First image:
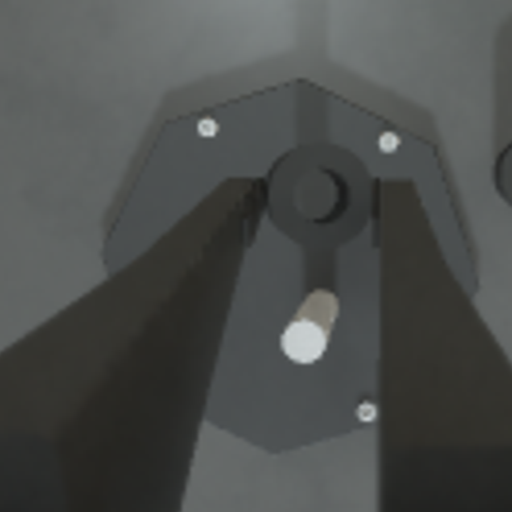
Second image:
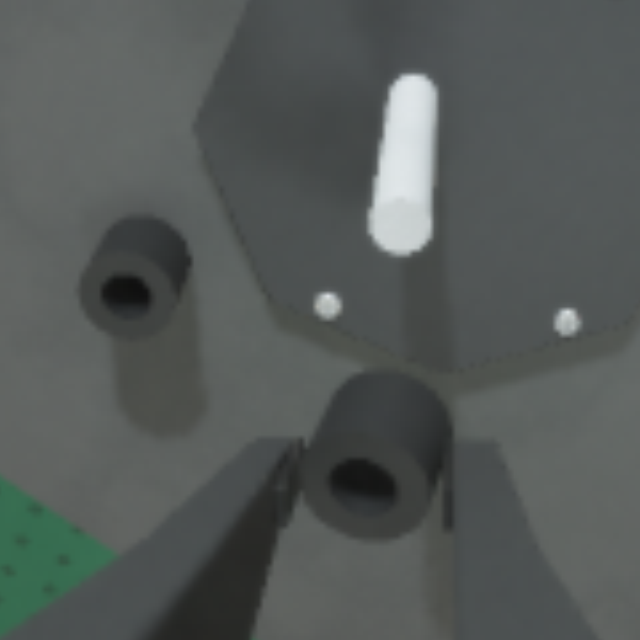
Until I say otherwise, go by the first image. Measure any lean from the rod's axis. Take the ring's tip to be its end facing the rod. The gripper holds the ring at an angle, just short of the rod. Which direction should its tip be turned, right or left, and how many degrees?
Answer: Right, 11 degrees
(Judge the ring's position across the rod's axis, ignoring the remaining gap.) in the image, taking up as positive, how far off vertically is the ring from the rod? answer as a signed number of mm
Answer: +29.3 mm
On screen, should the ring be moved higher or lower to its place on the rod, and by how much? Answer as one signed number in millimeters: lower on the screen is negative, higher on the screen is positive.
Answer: -29.3 mm
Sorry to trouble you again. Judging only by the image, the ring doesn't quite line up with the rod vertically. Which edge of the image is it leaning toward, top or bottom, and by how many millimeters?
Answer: Top, 29.3 mm
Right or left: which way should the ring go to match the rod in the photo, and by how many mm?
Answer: Left, 2.0 mm
